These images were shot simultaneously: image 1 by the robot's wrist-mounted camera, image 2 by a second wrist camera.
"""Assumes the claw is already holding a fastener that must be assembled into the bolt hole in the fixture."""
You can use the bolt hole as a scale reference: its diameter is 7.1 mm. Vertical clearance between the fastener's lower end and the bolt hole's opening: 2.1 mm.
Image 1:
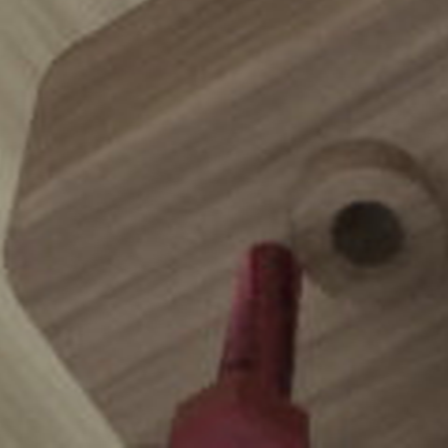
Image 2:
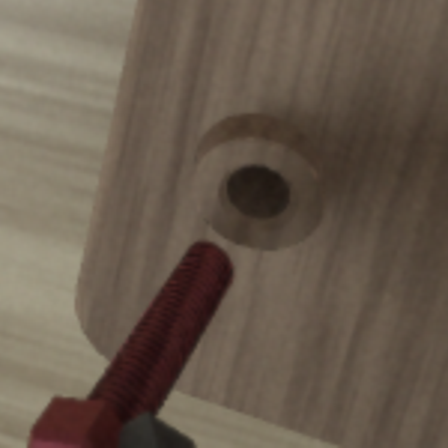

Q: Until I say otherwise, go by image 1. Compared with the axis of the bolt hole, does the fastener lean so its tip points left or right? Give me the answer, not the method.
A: Right
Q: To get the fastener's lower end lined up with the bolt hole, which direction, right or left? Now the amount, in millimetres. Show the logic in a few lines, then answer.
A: Tip at (271, 272), bolt hole at (368, 241)
Gap along the axis ≈ 2.1 mm
Pushed straight in, it lands at (270, 256)
Its miss has a component of 100.0 px left
Scale that way ≈ 10.51 px/mm
Offset = 100.0 / 10.51 = 9.5 mm
Answer: Right, 9.5 mm
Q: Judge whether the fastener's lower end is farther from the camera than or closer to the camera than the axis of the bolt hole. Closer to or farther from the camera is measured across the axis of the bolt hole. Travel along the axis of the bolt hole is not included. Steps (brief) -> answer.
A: Image 1: tip at (271, 272), bolt hole at (368, 241)
Image 2: tip at (210, 264), bolt hole at (258, 197)
Let g be the gap along the axis, d the offset away from image 1's camera, and s the offset to the right in image 1
s ≈ -9.5 mm
In image 1 it looks 1.5 mm out along the axis: 0.62 g + 0.78 d + 0.04 s = 1.5
In image 2 it looks -5.3 mm across the axis (right is positive): 0.78 d + 0.63 s = -5.3
Solving: g = 1.9 mm, d = 0.9 mm
Answer: Farther
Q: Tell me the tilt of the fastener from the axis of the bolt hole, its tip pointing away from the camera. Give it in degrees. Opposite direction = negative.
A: 18
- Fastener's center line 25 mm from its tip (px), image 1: (250, 410)
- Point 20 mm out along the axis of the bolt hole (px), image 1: (402, 419)
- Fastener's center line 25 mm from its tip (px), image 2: (119, 411)
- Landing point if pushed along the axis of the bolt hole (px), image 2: (211, 251)
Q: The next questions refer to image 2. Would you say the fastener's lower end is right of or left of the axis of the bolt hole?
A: Left
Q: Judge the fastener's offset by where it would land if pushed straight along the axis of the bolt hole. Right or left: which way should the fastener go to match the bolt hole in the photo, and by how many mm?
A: Right, 5.1 mm
